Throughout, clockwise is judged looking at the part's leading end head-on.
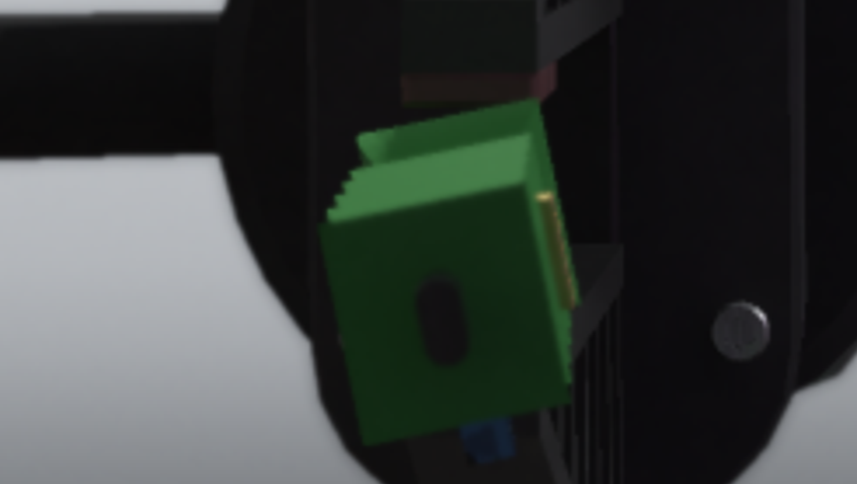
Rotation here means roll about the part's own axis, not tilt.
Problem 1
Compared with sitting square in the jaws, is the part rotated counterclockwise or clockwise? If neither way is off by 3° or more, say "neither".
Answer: counterclockwise

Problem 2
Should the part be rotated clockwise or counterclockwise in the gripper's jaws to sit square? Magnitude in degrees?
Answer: clockwise, 11°
